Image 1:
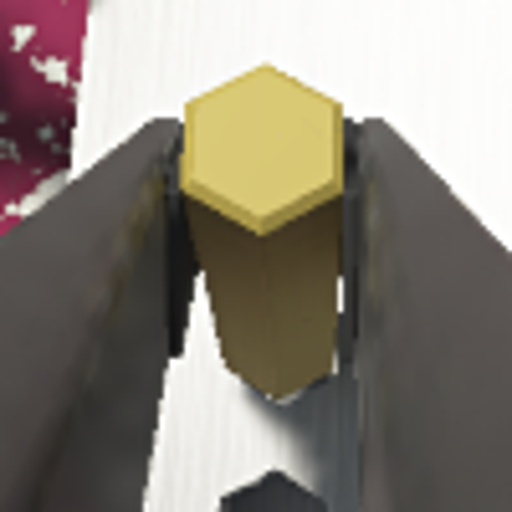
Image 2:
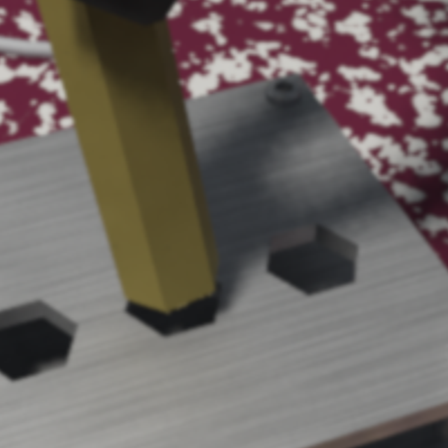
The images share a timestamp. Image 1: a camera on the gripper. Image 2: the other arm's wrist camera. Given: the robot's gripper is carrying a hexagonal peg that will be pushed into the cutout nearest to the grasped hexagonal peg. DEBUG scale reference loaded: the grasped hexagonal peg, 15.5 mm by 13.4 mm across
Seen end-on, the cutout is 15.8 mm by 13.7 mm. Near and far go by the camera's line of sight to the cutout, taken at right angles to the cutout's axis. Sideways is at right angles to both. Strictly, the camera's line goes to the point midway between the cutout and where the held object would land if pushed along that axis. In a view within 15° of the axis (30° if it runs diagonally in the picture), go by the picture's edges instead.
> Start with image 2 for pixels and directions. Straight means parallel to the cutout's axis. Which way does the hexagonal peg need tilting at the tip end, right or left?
Left
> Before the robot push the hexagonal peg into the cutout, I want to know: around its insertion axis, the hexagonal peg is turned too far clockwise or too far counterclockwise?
Too far counterclockwise
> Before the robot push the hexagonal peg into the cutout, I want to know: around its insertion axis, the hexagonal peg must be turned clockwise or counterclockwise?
Clockwise
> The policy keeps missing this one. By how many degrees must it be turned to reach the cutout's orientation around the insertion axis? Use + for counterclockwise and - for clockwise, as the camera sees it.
-4°
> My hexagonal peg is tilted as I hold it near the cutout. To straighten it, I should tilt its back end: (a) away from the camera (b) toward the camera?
b
